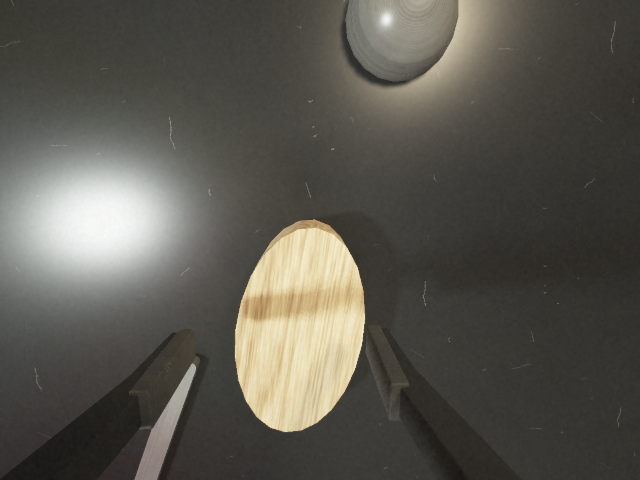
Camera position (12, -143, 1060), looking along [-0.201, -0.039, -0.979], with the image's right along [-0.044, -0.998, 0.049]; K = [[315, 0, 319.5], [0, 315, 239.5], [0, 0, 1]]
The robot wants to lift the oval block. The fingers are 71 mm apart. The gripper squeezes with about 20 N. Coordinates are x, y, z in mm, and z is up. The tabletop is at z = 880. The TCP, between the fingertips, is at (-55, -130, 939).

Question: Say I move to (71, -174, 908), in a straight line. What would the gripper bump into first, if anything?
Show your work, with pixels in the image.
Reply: Path of the gripper's tip: (281, 341) to (366, 36)
Height above the table: 59 mm to 28 mm
Nothing is in the way.
Answer: Nothing

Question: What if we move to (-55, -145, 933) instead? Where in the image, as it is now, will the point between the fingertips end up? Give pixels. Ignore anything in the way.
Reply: (315, 332)

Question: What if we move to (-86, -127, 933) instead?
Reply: (279, 398)
